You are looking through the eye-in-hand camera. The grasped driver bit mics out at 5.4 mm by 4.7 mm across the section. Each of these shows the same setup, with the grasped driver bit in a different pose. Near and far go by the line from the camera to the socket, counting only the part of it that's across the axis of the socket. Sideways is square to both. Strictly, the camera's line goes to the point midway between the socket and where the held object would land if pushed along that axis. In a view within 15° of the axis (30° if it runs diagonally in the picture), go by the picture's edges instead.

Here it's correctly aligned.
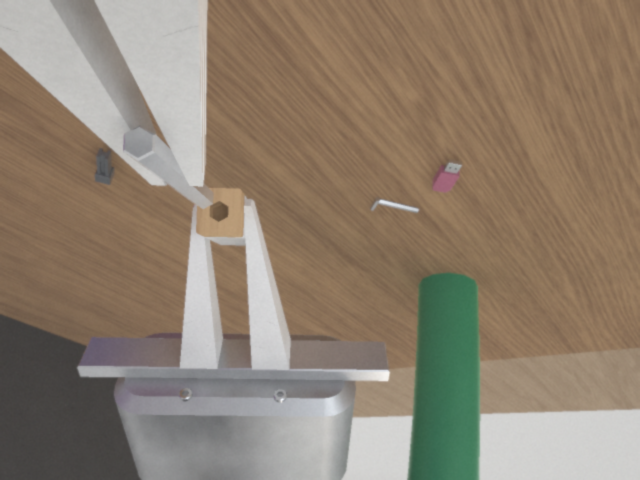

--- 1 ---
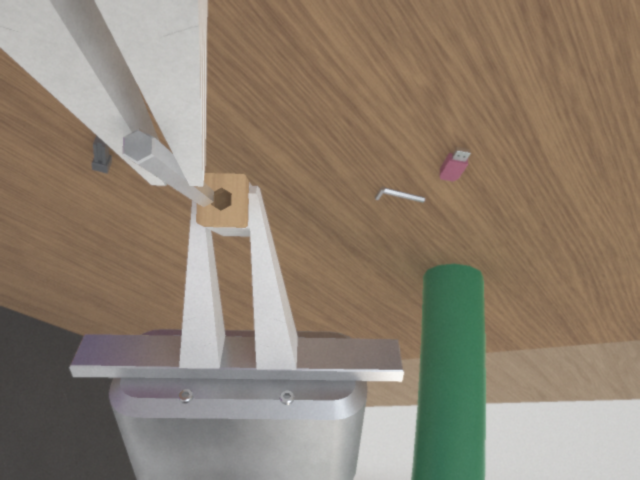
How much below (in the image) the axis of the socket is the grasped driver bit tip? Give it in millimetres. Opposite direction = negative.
+0.6

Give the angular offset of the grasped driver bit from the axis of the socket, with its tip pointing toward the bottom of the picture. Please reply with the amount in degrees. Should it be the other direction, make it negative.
0

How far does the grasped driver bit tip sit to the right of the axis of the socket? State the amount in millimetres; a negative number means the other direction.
-2.7

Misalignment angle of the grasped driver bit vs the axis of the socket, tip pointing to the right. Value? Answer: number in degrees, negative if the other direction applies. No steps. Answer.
0
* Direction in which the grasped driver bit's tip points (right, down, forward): [-0.03, 0.06, 1.00]

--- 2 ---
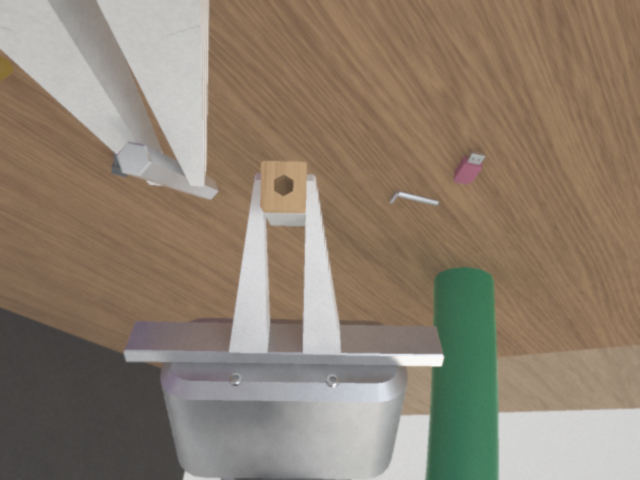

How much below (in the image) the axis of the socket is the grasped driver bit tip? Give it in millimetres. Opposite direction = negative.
+4.1

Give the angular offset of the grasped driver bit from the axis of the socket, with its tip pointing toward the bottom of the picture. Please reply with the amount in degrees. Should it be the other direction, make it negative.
-5

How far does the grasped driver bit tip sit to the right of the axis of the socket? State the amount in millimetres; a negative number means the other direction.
-17.7

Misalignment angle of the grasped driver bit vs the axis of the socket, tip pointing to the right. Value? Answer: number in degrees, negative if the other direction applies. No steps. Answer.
+2
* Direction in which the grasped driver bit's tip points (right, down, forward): [0.00, -0.01, 1.00]

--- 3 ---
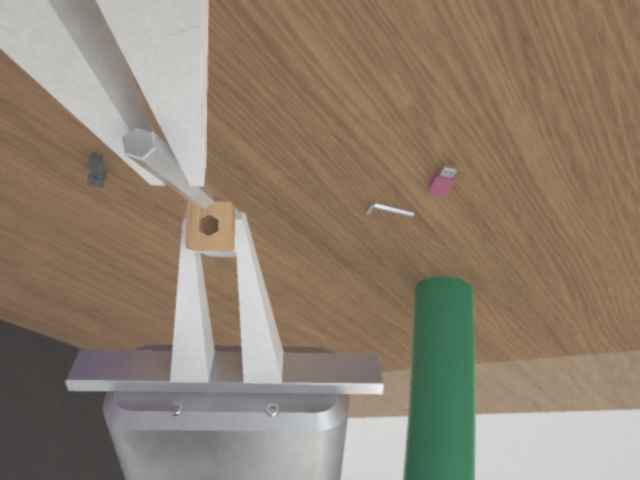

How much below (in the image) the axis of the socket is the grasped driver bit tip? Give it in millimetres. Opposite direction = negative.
-4.4

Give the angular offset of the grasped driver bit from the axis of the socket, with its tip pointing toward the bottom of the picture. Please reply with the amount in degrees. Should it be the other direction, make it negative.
0

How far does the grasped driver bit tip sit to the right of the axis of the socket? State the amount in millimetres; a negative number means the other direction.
+2.1

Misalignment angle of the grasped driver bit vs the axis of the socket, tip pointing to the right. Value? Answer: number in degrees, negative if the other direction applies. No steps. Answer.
0
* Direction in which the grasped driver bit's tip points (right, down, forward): [-0.03, 0.08, 1.00]

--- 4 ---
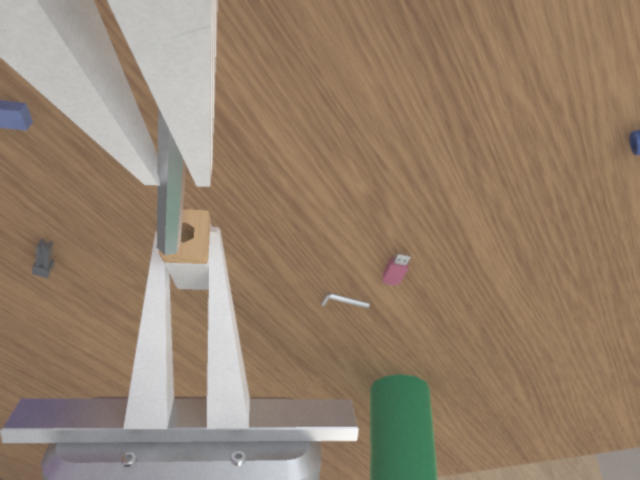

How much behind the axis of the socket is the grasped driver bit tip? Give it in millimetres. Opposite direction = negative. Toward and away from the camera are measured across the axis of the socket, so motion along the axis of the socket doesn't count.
-8.9

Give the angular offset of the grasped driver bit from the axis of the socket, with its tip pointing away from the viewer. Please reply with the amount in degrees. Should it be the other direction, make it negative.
-12

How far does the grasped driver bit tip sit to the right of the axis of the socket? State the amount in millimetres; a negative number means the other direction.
-4.8

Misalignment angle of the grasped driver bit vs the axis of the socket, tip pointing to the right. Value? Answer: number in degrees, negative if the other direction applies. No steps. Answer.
-13
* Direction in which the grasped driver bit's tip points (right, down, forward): [-0.25, 0.56, 0.79]

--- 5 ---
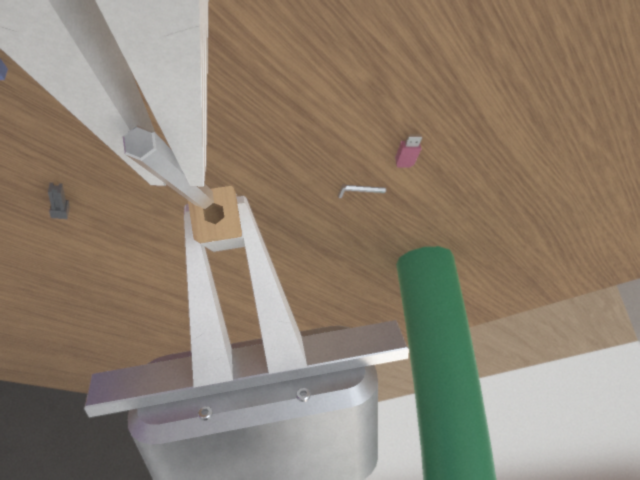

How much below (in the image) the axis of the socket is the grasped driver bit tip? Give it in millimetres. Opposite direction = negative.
-1.6

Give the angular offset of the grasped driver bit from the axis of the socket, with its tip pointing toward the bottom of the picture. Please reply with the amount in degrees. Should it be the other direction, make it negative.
0

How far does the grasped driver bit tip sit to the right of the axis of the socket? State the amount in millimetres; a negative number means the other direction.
-0.8

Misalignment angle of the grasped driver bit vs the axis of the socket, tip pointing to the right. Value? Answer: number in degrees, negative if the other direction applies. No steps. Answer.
+3
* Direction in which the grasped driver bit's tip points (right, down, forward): [-0.03, 0.08, 1.00]
